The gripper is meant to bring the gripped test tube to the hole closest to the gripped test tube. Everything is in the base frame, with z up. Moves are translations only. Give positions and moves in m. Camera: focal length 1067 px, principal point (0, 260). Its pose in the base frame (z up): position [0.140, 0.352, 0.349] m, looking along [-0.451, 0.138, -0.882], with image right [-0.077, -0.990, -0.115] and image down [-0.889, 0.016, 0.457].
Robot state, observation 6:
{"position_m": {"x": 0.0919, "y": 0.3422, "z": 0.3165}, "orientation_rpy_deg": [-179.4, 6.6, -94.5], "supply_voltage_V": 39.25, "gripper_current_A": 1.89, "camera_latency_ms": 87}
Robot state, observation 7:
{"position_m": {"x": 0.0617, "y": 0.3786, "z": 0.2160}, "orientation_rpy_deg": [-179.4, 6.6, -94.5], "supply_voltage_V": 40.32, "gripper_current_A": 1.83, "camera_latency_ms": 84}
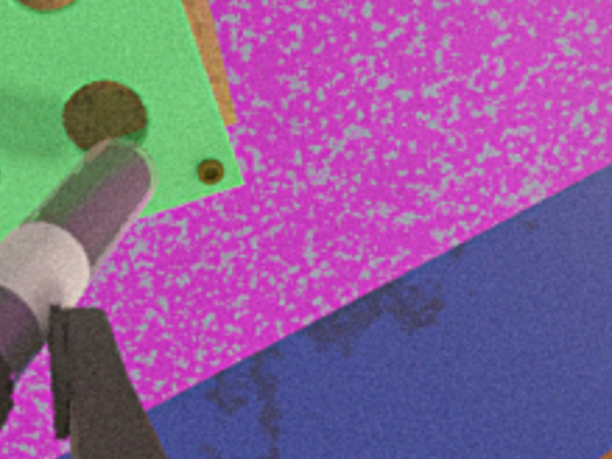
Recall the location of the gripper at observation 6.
{"x": 0.0919, "y": 0.3422, "z": 0.3165}
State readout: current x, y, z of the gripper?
{"x": 0.0617, "y": 0.3786, "z": 0.2160}
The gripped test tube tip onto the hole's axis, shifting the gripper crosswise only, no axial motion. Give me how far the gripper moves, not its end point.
{"x": 0.0059, "y": 0.0036, "z": 0.0000}
